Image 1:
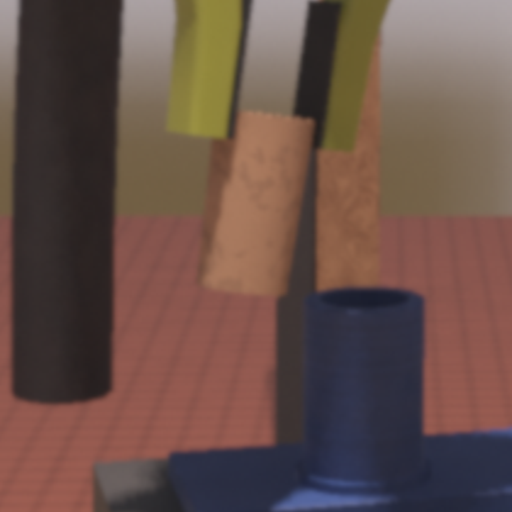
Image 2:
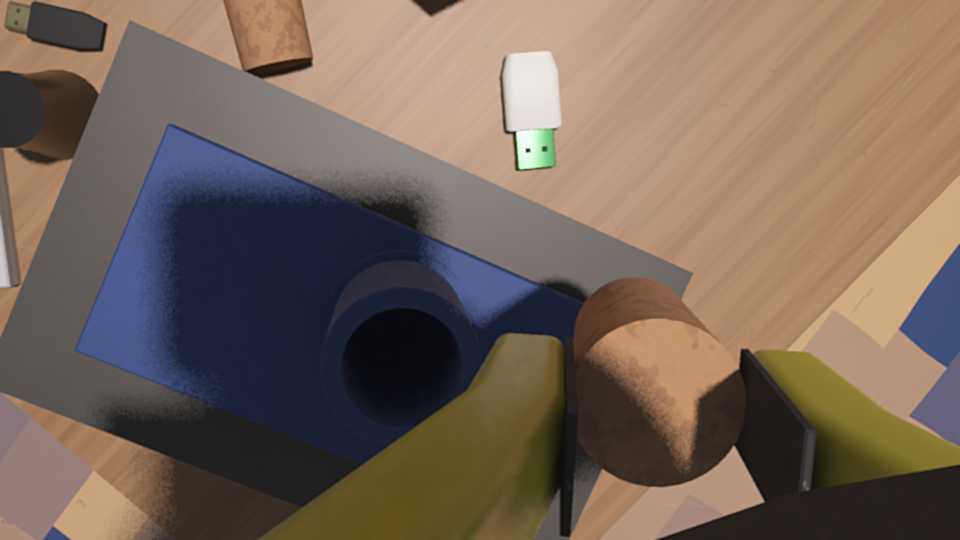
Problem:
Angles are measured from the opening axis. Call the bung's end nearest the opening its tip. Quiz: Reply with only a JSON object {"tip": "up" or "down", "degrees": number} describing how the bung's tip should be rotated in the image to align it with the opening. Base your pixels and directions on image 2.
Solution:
{"tip": "down", "degrees": 2}
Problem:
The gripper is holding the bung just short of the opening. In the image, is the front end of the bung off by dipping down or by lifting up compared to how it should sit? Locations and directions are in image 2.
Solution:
up
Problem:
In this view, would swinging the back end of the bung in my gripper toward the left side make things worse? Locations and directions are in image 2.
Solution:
Yes
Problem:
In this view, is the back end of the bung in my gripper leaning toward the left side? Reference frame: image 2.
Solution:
Yes
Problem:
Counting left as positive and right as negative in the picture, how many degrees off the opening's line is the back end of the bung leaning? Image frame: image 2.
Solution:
10°
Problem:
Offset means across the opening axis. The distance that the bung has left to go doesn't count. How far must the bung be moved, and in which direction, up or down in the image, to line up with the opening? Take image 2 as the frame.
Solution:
7.1 mm down
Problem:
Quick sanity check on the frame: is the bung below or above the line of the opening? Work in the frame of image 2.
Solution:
Above
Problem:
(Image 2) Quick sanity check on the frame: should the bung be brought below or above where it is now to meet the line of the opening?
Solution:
Below
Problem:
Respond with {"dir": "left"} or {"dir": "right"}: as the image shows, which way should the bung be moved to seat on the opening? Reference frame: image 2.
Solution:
{"dir": "left"}
